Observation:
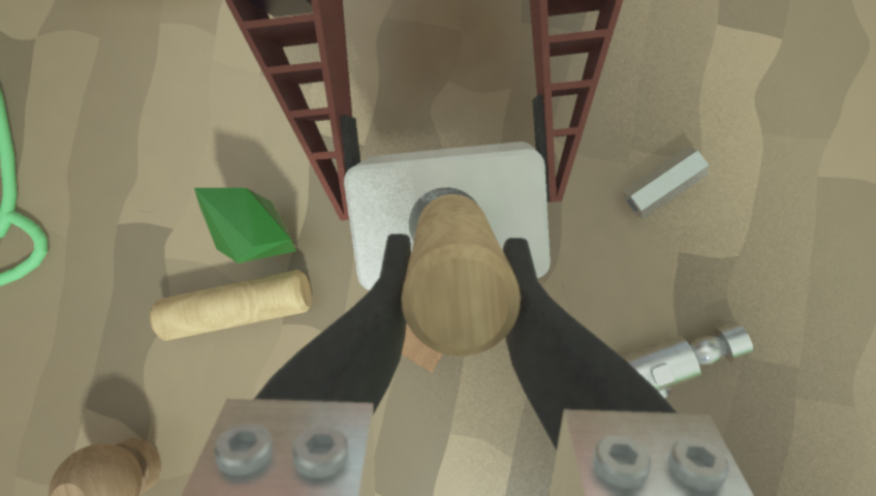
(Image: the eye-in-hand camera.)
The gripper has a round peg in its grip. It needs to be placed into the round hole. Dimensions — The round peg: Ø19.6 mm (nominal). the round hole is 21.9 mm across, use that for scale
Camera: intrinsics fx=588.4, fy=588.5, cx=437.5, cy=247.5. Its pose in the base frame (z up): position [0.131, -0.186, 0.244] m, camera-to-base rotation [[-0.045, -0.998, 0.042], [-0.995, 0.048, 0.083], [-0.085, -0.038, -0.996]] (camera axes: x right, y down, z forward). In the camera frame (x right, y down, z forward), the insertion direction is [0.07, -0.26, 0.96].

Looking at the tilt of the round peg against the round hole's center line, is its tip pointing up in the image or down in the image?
down

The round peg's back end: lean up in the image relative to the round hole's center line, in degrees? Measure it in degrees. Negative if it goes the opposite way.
3

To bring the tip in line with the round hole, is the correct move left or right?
left

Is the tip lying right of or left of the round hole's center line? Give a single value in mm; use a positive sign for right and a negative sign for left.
2

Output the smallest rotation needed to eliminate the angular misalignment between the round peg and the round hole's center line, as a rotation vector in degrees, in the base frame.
[-4, -3, -1]

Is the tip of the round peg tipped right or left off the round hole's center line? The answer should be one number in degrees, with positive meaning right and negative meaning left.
-4

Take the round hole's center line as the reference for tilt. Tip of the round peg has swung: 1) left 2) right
1

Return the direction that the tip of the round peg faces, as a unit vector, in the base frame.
[0.25, 0.07, -0.97]

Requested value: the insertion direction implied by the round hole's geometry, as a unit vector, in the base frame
[0.29, 0.00, -0.96]

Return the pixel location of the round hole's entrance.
(446, 224)

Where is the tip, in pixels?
(452, 228)

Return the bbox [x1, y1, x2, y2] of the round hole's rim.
[408, 187, 484, 260]

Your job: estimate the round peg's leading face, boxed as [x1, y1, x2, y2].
[424, 200, 480, 255]

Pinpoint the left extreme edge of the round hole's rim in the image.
(408, 224)

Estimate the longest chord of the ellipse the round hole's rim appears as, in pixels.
75 px

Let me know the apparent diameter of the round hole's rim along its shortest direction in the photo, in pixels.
73 px

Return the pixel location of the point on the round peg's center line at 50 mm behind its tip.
(457, 272)

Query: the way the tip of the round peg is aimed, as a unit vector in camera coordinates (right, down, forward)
[0.00, -0.21, 0.98]

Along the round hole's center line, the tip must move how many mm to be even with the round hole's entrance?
Unclear when looking along the axis: probably 0 to 14 mm. A look from the side would help.

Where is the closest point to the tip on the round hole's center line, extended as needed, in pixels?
(445, 229)

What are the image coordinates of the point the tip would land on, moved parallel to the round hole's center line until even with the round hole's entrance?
(453, 223)

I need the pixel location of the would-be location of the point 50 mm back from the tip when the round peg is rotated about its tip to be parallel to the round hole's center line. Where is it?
(441, 285)
